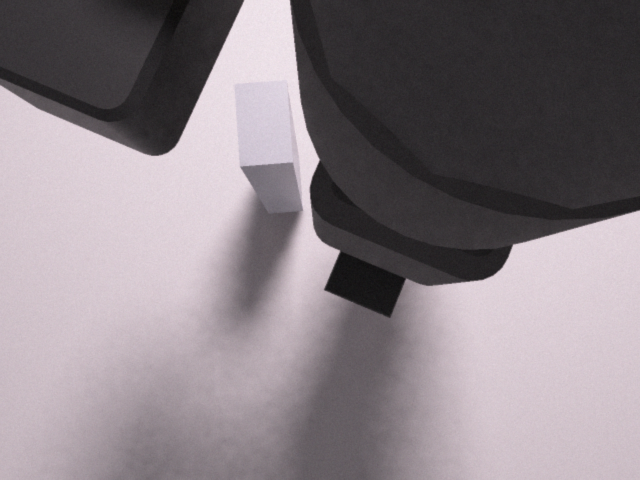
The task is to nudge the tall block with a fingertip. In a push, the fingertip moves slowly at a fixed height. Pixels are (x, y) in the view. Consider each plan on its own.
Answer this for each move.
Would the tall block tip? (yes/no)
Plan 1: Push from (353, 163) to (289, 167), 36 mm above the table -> yes
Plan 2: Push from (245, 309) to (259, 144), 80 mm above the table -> yes
